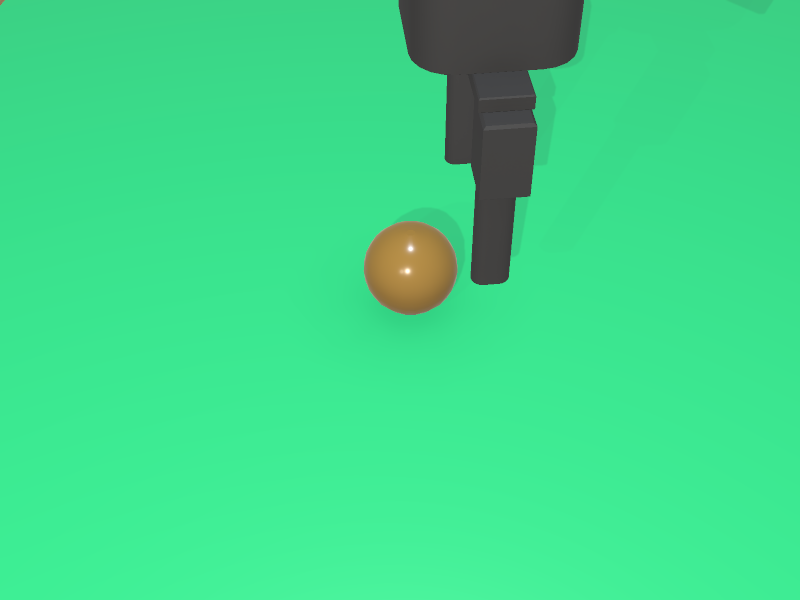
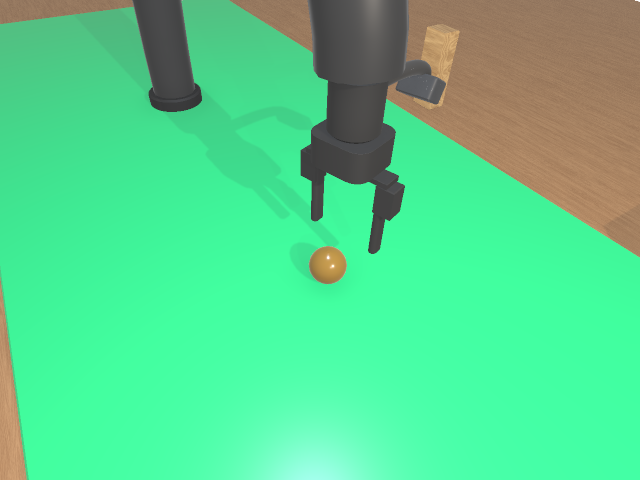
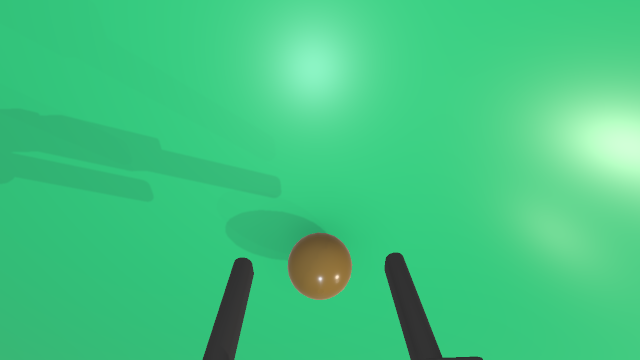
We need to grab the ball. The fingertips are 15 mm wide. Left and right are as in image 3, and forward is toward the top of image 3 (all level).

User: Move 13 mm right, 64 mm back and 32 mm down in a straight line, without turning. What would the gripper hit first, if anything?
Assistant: Nothing
